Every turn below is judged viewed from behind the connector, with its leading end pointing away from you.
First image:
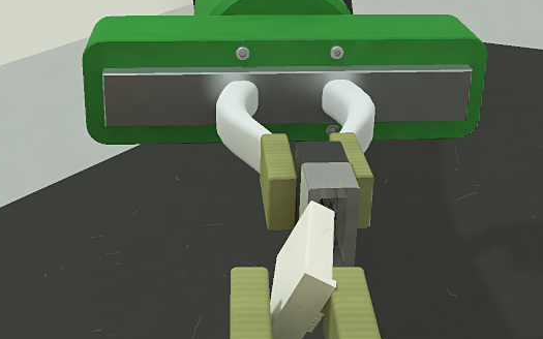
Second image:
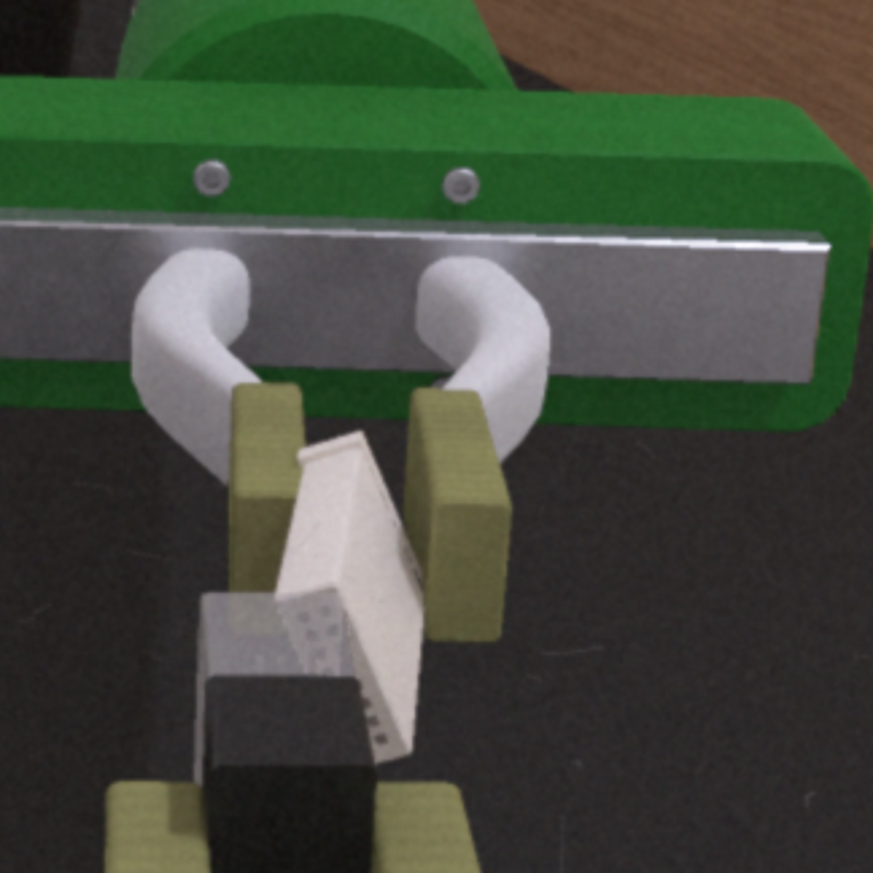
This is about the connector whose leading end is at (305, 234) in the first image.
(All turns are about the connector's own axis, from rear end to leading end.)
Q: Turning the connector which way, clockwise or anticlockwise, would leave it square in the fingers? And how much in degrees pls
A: 24° anticlockwise
